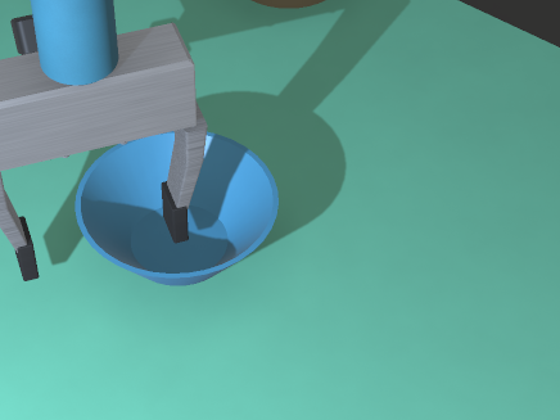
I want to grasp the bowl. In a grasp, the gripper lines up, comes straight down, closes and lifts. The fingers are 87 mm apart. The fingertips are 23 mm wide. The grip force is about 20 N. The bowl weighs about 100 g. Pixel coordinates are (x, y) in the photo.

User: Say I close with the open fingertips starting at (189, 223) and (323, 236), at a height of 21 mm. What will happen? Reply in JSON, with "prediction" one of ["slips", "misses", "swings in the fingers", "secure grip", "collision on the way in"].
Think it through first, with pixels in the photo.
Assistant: Way in: clear.
The fingers overlap it by 22 mm from their tips.
Width at the pads: 21 mm
Once gripped, the pads press on it about 20° from head-on.
Weight: about 100 g
Center of mass: (178, 225), 55 mm horizontally from the middle of where it's gripped
That's more twist than the pads can resist.
Answer: {"prediction": "swings in the fingers"}
